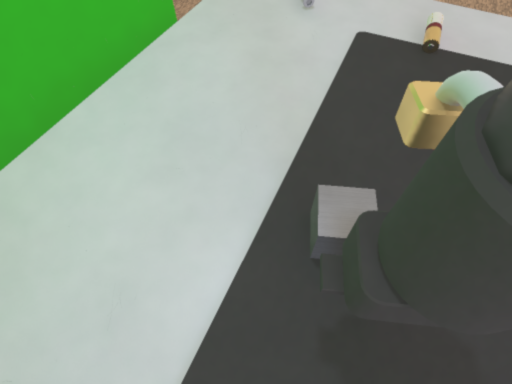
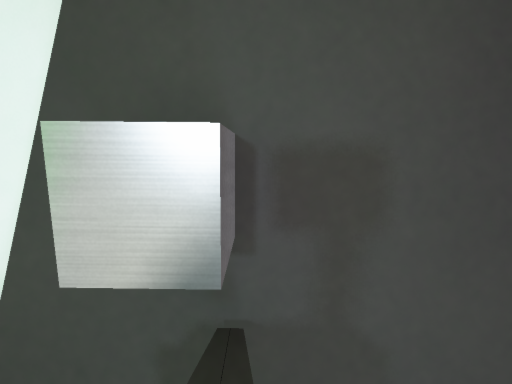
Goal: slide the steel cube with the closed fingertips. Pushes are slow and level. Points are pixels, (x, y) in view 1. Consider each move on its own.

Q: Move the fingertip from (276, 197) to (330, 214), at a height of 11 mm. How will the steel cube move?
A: It slides, and turns clockwise by about 20° (seen from above).

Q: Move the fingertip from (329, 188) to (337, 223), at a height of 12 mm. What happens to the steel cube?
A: It slides along with almost no turn.

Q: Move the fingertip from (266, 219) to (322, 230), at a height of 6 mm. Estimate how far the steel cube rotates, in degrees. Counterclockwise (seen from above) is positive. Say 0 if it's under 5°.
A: 0

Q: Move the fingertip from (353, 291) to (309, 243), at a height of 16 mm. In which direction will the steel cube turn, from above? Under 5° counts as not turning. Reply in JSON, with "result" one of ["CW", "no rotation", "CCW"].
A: {"result": "CW"}

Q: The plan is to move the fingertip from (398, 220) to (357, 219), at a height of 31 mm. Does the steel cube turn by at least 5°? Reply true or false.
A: false

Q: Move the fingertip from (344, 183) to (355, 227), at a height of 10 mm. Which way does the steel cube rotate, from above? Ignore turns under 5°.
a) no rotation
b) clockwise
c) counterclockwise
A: b
